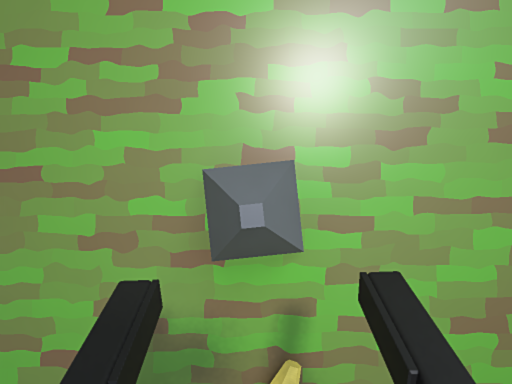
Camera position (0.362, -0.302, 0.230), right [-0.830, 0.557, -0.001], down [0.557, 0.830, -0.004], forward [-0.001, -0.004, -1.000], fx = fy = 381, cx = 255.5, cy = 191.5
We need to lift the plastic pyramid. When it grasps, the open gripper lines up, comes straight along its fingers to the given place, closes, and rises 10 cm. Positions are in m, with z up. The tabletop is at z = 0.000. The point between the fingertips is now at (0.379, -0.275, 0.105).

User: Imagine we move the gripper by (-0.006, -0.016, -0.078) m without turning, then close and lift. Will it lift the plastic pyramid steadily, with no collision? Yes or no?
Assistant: Yes

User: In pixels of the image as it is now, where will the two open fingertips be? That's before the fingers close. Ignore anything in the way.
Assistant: (190, 222) and (312, 218)

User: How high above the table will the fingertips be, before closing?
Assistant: 0.027 m

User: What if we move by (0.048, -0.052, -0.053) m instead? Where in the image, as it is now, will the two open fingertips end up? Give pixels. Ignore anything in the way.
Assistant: (43, 229) and (181, 224)

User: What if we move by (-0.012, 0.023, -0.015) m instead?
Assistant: (232, 314) and (408, 308)

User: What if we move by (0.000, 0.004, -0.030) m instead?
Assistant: (185, 282) and (344, 277)

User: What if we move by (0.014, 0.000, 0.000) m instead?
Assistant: (126, 316) and (323, 309)

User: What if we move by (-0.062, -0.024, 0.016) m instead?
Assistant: (280, 116) and (505, 108)

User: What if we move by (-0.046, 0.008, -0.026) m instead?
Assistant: (284, 228) and (447, 223)

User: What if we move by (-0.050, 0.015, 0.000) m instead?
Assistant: (311, 245) and (508, 238)

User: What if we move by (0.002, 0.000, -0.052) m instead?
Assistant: (184, 266) and (324, 261)
